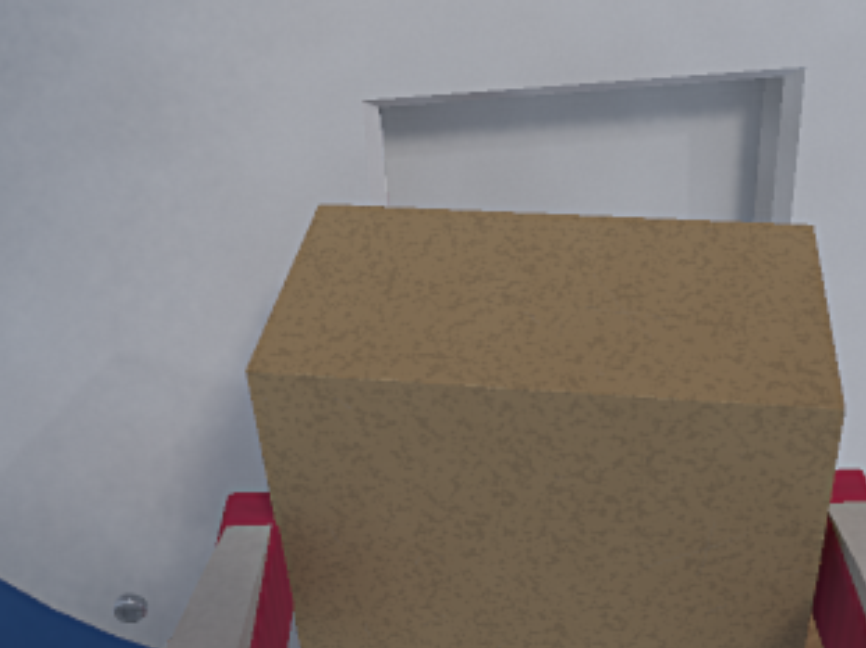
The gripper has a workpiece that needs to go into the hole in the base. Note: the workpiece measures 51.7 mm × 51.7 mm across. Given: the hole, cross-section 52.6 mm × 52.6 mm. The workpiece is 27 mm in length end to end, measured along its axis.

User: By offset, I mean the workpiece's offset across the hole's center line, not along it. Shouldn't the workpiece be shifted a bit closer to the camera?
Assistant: No

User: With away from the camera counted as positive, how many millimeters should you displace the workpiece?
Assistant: 2.7 mm

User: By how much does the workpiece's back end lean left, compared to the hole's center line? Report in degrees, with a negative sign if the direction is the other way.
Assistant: 14

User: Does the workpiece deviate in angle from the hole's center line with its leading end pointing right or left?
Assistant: Right

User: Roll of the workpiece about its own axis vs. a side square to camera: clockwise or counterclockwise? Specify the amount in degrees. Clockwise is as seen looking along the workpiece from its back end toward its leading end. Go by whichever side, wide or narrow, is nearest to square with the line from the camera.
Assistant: Counterclockwise, 5°

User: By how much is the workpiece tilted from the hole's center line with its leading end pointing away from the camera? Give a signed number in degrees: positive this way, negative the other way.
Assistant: -2

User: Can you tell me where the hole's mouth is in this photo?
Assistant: [585, 271]

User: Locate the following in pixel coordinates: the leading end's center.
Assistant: [560, 396]

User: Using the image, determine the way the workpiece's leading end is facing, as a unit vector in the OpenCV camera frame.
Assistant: [0.14, -0.54, 0.83]

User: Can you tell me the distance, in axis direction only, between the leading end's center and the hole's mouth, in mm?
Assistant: 27.4 mm

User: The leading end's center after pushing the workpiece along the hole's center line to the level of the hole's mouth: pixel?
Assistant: [530, 269]
